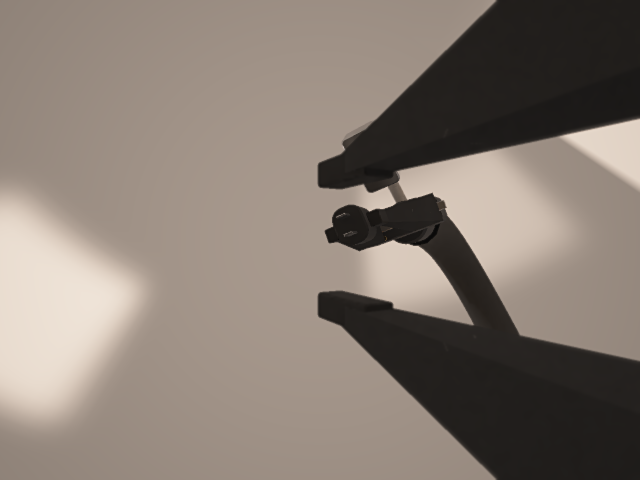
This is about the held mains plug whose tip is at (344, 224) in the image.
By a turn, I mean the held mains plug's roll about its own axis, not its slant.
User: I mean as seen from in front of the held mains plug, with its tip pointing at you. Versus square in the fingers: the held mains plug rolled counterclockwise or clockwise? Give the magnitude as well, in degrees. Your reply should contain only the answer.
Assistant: Counterclockwise, 2°
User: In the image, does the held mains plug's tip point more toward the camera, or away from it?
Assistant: Toward
